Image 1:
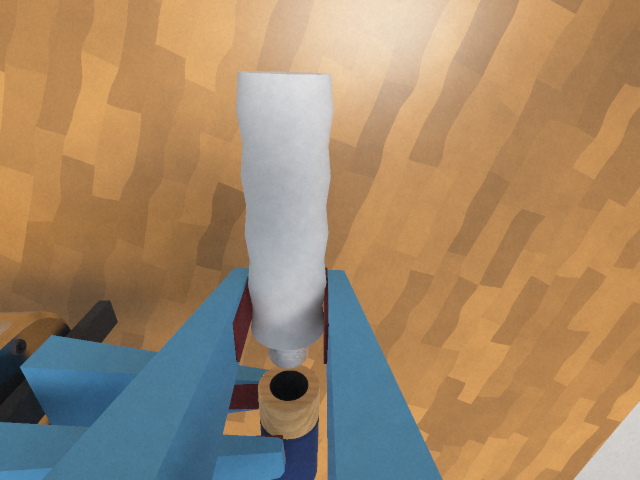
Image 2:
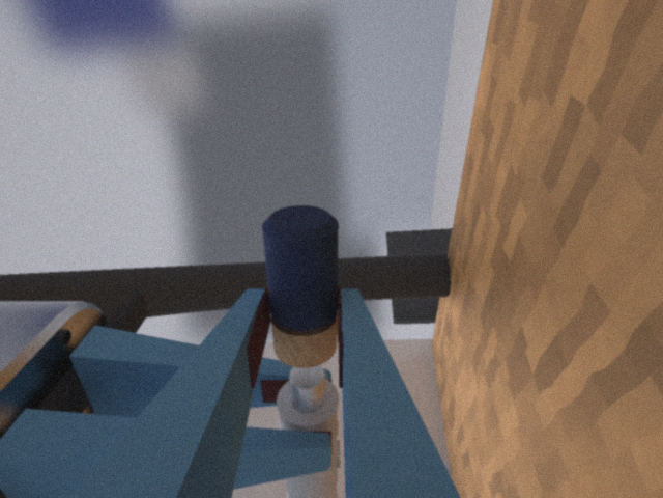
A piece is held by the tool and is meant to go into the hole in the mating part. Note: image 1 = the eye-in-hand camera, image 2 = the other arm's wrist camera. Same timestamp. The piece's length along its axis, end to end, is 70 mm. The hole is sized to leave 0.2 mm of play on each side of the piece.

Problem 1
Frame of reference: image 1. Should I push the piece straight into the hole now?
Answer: Yes. It's lined up and straight, so push it straight in.
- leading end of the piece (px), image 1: x=288, y=354
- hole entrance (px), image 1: x=289, y=384
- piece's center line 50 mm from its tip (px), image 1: x=286, y=175
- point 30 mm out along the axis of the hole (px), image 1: x=287, y=298
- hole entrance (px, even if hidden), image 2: x=305, y=345
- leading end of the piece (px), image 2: x=306, y=374
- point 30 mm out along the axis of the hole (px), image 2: x=308, y=416
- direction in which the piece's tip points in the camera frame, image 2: [0.00, -0.88, -0.48]
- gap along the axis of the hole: 11.4 mm
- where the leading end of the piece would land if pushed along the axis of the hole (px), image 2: x=305, y=345
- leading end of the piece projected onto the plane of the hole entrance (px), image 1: x=289, y=384
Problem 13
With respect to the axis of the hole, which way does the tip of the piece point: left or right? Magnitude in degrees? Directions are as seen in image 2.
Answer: 0°
